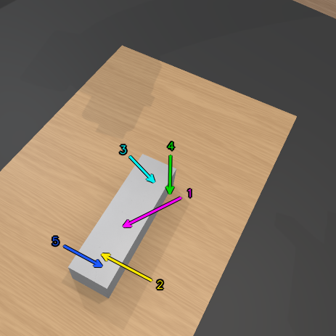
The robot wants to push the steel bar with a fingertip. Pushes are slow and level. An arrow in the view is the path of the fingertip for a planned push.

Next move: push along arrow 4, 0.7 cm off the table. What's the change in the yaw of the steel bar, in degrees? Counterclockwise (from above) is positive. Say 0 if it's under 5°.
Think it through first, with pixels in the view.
The push goes from [170, 156] to [169, 192].
In the view, it goes mostly down.
The center of mass is at [126, 221].
The push's line passes right of the center of mass.
Pushing down, right of the center of mass, turns it clockwise.
Answer: -8
